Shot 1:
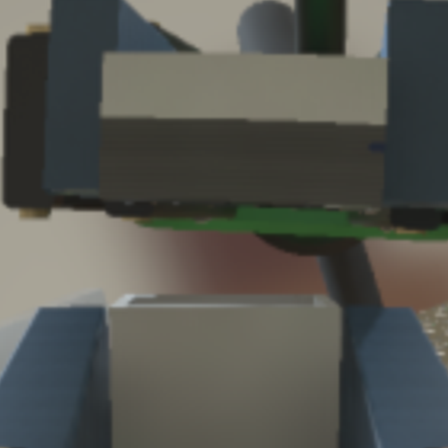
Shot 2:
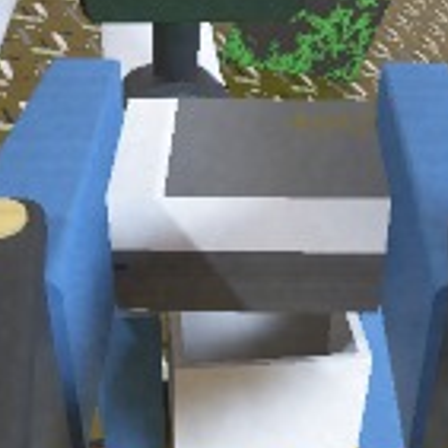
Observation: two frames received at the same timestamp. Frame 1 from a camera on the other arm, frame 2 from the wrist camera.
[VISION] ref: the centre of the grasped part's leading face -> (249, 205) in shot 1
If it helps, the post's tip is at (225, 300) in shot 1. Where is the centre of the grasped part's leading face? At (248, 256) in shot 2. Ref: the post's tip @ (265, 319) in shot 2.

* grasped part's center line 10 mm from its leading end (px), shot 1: (252, 112)
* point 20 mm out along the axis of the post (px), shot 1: (225, 112)
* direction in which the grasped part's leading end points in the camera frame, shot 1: [-0.04, 0.98, 0.21]
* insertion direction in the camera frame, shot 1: [0.00, 0.98, 0.21]
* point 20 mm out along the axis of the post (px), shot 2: (275, 178)
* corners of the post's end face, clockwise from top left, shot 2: (166, 283), (344, 275), (372, 357), (174, 369)
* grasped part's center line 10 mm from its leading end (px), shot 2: (248, 181)
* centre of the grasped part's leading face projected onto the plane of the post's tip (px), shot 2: (244, 323)
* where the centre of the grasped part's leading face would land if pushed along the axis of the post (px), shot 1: (249, 299)

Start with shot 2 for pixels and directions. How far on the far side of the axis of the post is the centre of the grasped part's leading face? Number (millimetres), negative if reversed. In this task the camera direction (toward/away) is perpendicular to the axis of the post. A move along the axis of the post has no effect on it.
-1

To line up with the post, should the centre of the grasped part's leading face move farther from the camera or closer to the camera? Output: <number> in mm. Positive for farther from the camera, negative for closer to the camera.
+1

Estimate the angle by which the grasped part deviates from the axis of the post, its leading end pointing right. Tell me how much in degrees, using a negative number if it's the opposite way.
+2.0

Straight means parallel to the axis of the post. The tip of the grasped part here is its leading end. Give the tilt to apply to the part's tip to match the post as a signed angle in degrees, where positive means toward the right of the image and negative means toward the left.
-2.0°

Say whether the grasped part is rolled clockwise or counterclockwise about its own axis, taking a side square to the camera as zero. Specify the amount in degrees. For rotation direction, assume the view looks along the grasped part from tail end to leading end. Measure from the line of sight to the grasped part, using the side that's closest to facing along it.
0.0 degrees

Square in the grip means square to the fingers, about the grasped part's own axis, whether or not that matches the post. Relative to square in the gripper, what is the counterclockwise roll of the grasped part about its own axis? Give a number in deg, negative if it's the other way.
0.0

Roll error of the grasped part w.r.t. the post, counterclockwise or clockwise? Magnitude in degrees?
clockwise, 7.6 degrees

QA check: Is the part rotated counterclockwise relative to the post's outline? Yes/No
No

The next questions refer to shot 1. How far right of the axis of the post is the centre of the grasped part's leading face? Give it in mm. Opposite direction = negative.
+3
